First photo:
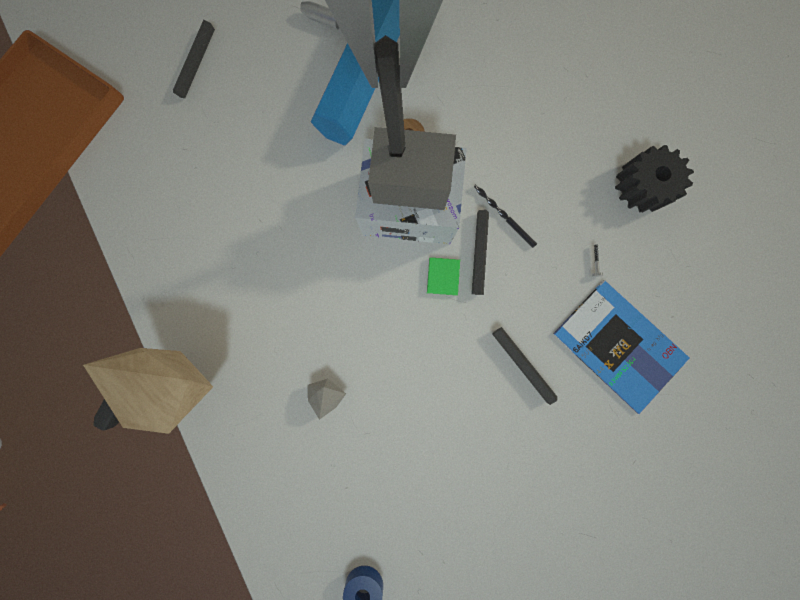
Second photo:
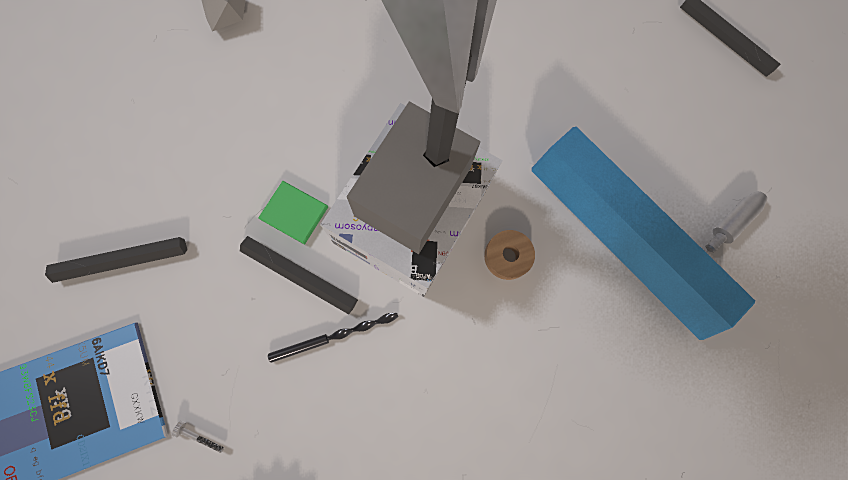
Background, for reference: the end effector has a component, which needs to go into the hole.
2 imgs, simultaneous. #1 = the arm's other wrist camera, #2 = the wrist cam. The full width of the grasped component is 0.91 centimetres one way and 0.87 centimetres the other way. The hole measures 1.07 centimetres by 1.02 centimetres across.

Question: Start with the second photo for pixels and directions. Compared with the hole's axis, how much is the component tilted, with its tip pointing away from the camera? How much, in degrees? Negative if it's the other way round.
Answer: -3
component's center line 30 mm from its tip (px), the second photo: (444,115)
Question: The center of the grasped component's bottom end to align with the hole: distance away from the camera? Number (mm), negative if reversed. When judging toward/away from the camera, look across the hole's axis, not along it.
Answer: 0.6
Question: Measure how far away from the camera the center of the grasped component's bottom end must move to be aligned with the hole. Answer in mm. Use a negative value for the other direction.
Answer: 0.6
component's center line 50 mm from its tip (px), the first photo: (389,78)
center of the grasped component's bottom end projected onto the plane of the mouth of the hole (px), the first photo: (397,148)
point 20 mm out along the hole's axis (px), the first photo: (395,127)
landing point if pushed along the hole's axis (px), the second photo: (437,155)
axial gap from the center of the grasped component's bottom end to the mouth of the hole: 2.1 mm
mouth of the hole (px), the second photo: (436,154)
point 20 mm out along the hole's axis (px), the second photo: (440,132)
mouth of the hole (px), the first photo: (396,149)
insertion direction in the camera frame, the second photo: [-0.04, 0.21, 0.98]
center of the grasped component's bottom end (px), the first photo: (397,146)
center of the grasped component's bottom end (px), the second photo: (437,153)
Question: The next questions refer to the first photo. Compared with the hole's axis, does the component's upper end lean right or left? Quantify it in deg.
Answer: left, 2 deg
